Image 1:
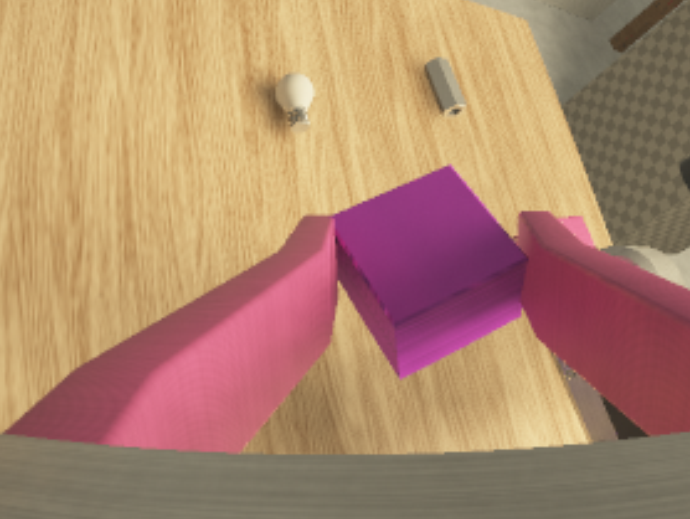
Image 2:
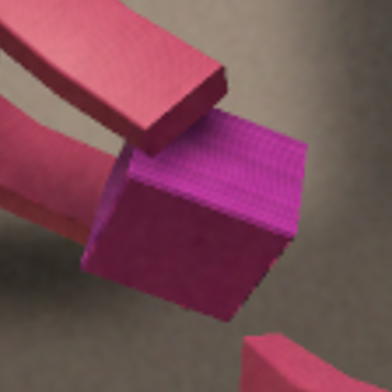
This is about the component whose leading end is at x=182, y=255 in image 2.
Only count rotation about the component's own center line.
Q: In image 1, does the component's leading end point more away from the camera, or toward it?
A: away

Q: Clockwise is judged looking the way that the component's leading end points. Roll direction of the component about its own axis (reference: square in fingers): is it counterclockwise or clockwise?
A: counterclockwise

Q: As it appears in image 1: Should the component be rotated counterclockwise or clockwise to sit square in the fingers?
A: clockwise
